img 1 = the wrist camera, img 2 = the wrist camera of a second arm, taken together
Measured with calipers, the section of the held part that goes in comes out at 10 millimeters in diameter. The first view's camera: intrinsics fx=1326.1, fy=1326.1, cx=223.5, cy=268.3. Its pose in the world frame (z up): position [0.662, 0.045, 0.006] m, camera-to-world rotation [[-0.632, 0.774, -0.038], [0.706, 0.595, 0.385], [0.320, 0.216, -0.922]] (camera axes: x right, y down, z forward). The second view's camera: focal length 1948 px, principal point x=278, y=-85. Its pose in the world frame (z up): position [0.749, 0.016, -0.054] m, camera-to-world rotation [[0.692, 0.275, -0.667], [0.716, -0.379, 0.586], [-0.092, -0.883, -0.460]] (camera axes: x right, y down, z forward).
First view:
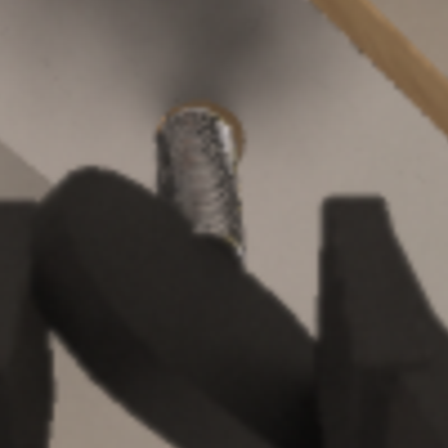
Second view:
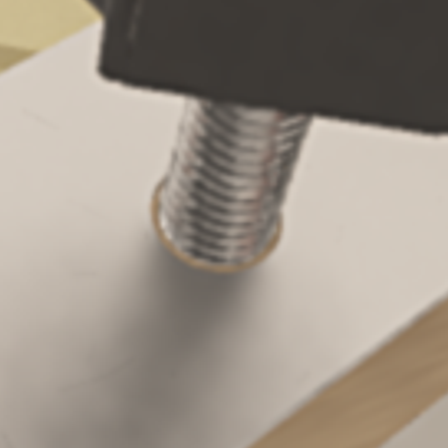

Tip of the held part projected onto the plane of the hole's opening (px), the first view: x=195, y=142
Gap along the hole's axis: 0 mm
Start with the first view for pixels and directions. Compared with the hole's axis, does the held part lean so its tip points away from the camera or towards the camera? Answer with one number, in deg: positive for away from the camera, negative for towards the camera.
0
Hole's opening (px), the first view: x=199, y=142
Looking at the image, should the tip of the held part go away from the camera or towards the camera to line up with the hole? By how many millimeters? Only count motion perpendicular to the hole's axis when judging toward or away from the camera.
0 mm
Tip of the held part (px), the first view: x=195, y=142
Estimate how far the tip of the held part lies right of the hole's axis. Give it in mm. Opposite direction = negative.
-1
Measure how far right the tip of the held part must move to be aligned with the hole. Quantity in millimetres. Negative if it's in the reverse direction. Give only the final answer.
1
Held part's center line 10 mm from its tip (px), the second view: x=238, y=143
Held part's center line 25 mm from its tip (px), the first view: x=198, y=244
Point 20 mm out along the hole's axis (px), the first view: x=203, y=221
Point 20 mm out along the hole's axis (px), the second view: x=264, y=57
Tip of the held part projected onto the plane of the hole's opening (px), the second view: x=215, y=219
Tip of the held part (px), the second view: x=216, y=218
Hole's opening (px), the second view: x=217, y=214
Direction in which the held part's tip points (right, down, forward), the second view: [-0.20, 0.69, 0.69]
